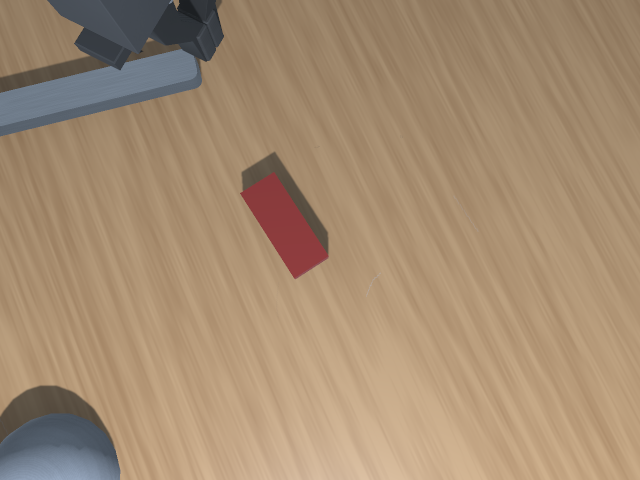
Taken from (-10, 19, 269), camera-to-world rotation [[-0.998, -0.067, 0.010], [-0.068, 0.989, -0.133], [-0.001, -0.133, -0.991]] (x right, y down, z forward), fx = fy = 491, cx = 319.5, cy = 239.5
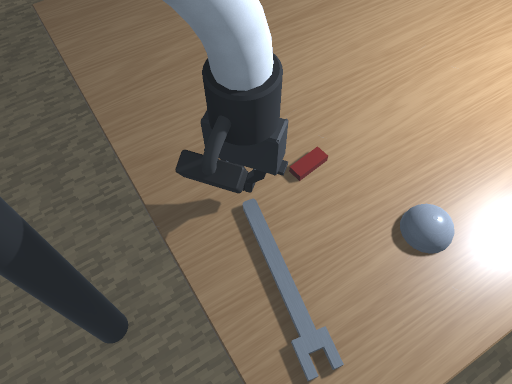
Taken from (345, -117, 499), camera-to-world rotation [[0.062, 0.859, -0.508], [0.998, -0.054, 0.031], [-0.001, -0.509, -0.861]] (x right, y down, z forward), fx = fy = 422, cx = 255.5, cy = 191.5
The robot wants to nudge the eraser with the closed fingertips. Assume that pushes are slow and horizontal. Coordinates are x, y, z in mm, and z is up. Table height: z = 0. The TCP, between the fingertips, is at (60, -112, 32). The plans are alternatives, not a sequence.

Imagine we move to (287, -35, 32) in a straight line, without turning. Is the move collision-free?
Yes

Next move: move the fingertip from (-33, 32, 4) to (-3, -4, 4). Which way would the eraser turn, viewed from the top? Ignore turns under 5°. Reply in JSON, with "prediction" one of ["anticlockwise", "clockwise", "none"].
{"prediction": "none"}

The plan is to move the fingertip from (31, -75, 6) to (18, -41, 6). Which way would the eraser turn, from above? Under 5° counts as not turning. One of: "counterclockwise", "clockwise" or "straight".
straight
